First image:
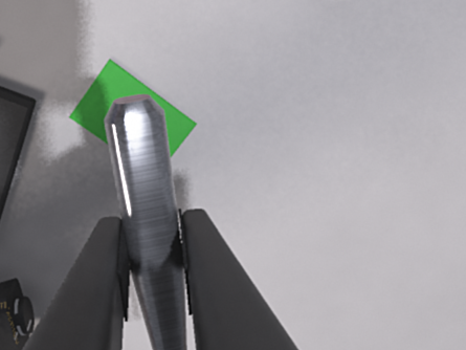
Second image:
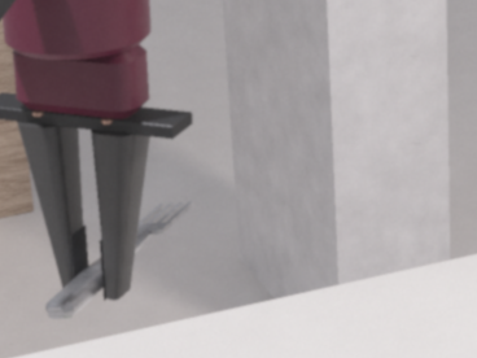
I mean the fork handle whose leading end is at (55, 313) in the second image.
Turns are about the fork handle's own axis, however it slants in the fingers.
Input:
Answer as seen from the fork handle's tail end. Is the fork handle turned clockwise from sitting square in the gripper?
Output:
Yes
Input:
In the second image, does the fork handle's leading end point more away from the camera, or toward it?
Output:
Toward
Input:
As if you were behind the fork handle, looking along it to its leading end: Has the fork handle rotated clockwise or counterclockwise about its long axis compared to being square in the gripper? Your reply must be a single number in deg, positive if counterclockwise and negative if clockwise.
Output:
-11
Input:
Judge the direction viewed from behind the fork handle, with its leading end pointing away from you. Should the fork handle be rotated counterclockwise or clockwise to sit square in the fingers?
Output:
Counterclockwise
